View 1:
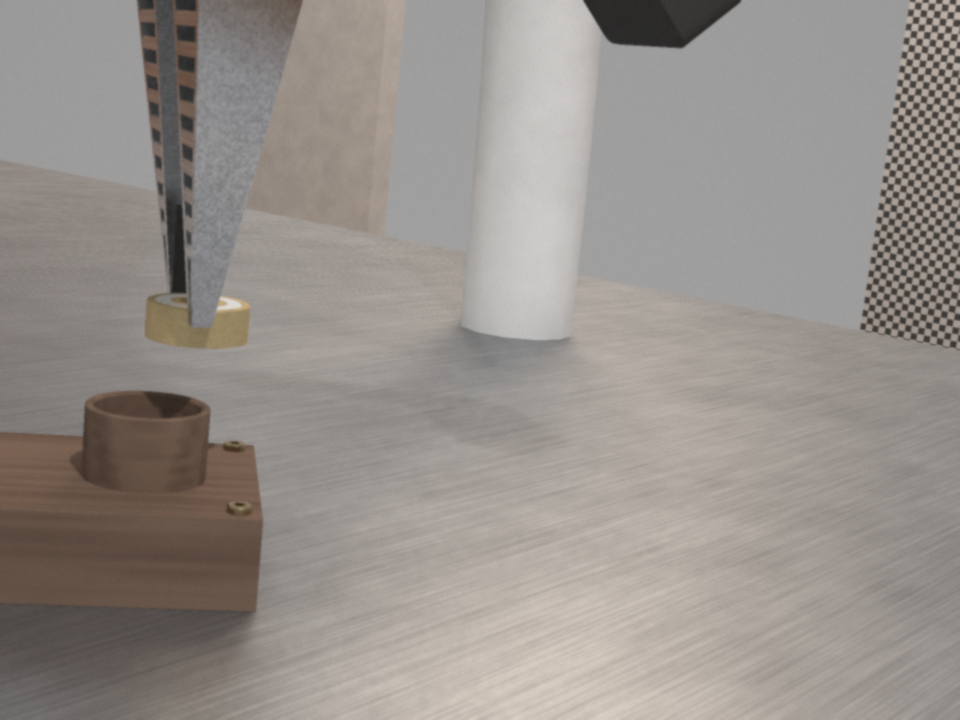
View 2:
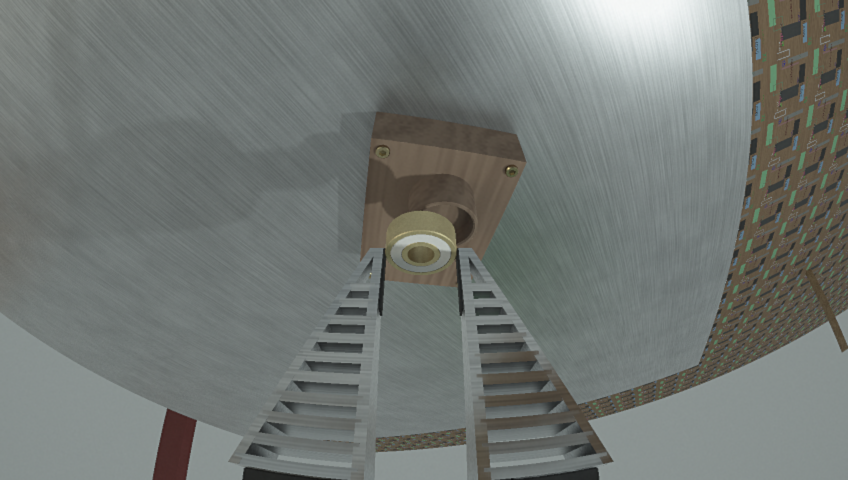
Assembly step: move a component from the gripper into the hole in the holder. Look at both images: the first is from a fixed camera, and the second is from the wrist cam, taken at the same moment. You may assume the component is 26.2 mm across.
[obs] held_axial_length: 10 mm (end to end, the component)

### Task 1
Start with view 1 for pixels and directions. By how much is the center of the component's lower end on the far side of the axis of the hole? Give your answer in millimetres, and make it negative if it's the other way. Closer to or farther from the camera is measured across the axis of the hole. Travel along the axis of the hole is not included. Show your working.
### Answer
View 1: leading end at [196, 338], hole at [148, 404]
View 2: leading end at [420, 235], hole at [443, 228]
Let g be the gap along the axis, d the offset away from view 1's camera, and s the offset to the right in view 1
s ≈ 10.9 mm
In view 1 it looks 17.7 mm out along the axis: 0.97 g + 0.24 d = 17.7
In view 2 it looks -8.6 mm across the axis (right is positive): -0.97 d + 0.25 s = -8.6
Solving: g = 15.4 mm, d = 11.7 mm
Answer: 11.7

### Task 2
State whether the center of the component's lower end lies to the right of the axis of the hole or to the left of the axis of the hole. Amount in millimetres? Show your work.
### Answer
Leading end at [196, 338], hole at [148, 404]
Gap along the axis ≈ 15.4 mm
Pushed straight in, it lands at [192, 396]
Its miss has a component of 43.5 px to the right
Scale that way ≈ 4.01 px/mm
Offset = 43.5 / 4.01 = 10.8 mm
Answer: 10.8 mm right
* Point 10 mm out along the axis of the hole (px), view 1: [150, 365]
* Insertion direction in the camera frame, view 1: [-0.10, 0.98, 0.19]
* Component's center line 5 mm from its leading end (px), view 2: [420, 245]
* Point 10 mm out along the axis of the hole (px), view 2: [444, 245]
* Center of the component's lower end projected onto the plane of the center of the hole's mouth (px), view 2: [420, 207]

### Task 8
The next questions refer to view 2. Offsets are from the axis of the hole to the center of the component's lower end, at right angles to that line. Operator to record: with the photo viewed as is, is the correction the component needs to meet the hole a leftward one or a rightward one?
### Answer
Rightward

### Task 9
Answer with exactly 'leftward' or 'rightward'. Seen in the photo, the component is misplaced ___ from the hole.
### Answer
leftward
